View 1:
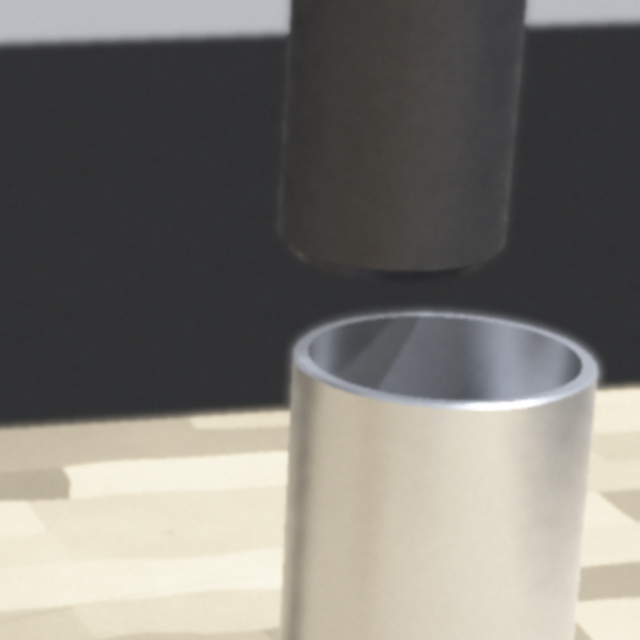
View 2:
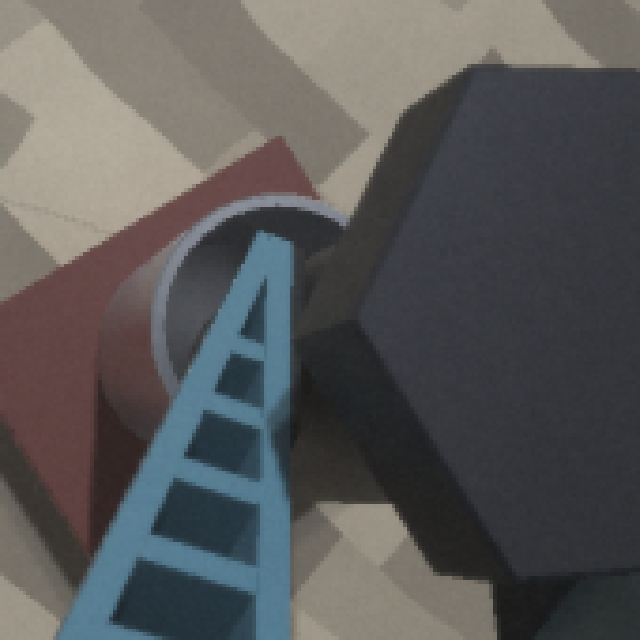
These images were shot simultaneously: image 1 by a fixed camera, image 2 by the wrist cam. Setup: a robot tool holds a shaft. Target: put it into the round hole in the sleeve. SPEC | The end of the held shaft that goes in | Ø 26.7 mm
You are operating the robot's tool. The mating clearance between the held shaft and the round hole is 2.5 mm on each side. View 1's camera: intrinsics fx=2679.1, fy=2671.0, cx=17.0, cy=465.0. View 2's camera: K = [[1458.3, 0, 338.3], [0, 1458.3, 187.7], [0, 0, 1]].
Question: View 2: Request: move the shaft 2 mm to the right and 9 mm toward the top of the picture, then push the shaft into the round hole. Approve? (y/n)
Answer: Yes. It's already straight, so go ahead.
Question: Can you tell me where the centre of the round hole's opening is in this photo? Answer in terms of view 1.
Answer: (444,356)
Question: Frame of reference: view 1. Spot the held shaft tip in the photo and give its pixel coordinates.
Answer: (389,251)
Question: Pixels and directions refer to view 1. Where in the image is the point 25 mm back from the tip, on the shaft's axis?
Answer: (404,44)
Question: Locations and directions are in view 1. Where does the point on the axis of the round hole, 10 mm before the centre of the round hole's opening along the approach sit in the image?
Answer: (450,274)
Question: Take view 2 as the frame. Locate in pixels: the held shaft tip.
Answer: (285,392)
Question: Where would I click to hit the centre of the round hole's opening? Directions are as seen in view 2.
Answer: (283,324)
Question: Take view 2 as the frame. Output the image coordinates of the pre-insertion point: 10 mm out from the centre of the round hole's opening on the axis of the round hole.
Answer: (302,318)
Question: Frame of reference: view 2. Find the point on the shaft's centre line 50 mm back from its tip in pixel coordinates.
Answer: (431,357)
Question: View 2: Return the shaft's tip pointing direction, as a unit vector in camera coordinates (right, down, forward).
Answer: [-0.30, 0.19, 0.93]
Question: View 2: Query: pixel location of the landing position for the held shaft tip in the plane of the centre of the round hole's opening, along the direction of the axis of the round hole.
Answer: (265,395)
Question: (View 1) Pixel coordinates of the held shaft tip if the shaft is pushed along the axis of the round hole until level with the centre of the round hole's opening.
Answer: (384,336)
